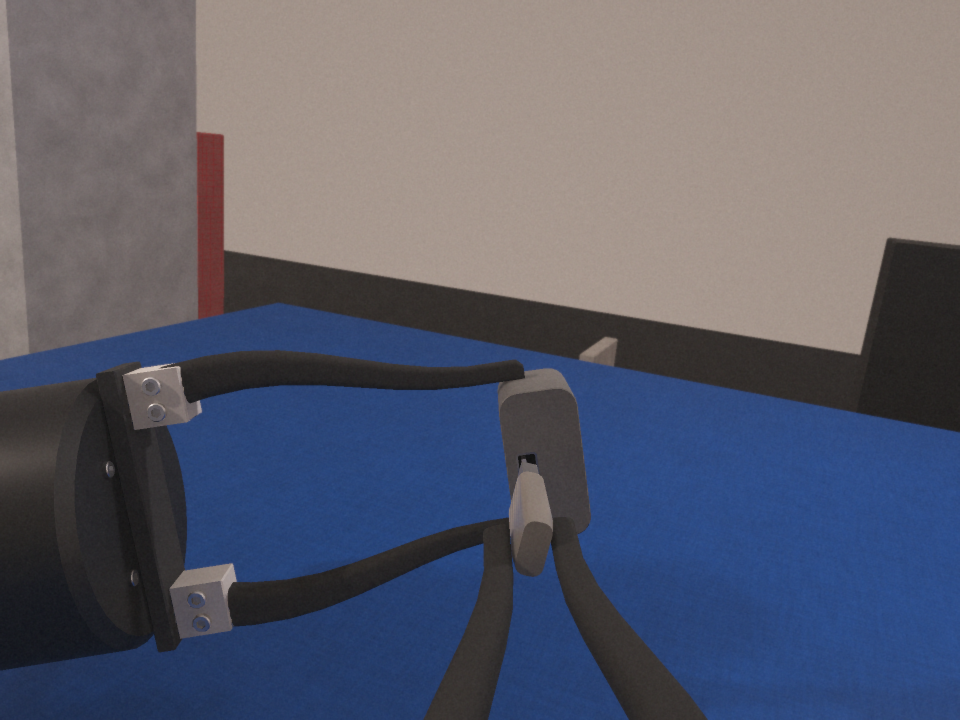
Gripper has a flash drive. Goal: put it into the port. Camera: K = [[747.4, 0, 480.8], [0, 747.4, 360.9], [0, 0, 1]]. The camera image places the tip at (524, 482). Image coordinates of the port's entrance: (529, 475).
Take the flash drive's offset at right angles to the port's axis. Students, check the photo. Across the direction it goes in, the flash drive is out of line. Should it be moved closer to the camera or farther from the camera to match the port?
Farther
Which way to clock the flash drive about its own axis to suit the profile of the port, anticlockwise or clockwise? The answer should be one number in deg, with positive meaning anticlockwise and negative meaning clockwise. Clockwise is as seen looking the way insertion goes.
22
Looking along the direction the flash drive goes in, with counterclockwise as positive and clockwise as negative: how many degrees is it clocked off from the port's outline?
-22°
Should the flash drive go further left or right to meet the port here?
right
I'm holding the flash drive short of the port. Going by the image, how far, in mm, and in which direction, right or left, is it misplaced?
1.7 mm, left
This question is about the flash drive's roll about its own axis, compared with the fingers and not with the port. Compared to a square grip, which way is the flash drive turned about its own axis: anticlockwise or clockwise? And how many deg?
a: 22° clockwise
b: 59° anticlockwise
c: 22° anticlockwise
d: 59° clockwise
a
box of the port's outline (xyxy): [517, 453, 540, 496]
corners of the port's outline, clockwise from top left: (517, 455), (534, 453), (540, 494), (523, 496)
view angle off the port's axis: 18°
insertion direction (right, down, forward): [0.01, -0.16, 0.99]
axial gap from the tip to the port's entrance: 10.1 mm
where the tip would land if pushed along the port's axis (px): (522, 472)
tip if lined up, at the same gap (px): (530, 486)
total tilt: 0°
